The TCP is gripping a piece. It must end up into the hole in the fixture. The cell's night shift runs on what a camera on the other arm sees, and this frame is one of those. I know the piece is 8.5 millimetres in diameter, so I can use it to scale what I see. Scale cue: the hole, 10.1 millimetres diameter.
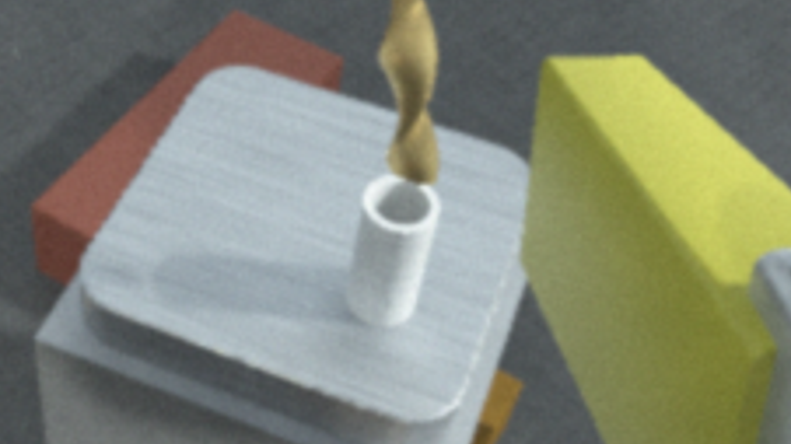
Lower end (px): (412, 174)
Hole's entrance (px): (401, 203)
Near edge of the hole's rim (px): (396, 224)
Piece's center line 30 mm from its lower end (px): (406, 26)
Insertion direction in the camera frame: [-0.03, 0.66, 0.75]
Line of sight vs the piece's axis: 46°
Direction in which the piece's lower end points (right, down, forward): [0.15, 0.70, 0.70]
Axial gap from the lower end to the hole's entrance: 8.1 mm
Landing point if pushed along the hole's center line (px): (405, 207)
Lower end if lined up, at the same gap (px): (409, 169)
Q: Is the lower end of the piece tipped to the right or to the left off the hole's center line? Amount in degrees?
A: Right, 11°
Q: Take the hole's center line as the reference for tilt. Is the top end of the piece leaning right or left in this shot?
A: Left.
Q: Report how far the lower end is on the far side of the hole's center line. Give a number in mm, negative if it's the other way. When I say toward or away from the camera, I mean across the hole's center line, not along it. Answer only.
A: -0.8
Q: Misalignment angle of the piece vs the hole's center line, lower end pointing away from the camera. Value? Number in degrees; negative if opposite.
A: -1
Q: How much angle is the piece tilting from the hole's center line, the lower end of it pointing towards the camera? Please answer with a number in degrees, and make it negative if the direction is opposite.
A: +1
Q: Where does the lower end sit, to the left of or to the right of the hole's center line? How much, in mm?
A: Right, 0.7 mm
